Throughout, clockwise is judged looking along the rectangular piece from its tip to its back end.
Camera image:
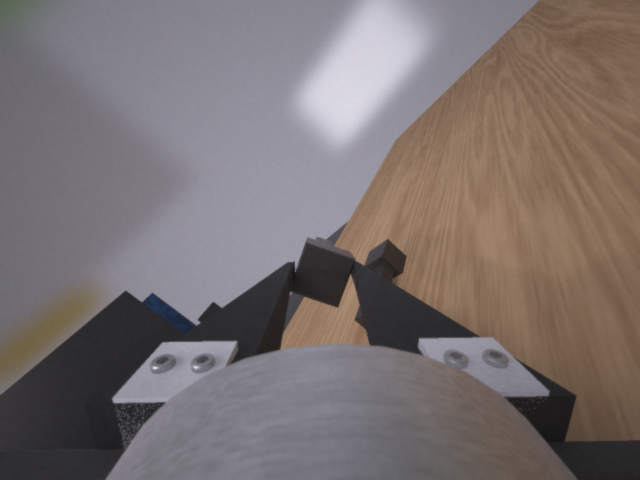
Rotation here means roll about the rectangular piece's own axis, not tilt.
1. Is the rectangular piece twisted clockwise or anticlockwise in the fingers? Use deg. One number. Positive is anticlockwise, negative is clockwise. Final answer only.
20
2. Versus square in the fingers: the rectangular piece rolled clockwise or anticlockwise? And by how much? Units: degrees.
20° anticlockwise
